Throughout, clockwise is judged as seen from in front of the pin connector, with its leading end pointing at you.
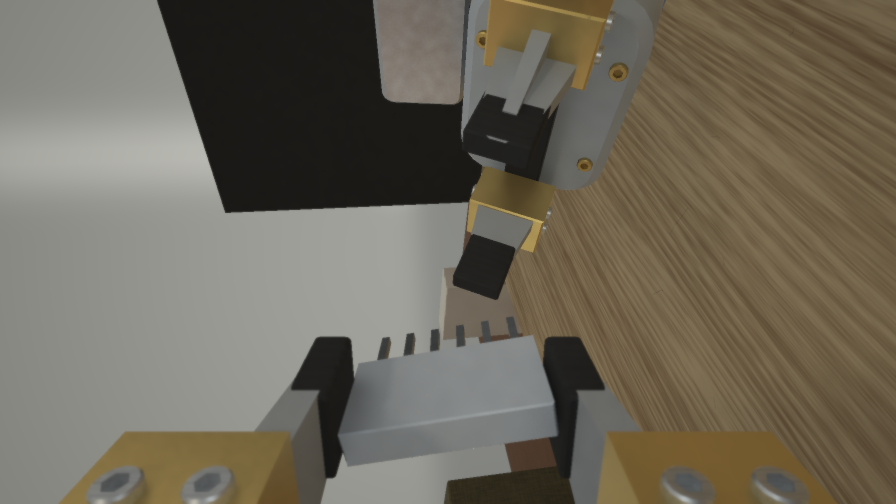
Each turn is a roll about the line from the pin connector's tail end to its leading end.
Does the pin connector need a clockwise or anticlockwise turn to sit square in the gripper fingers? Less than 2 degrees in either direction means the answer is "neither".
anticlockwise
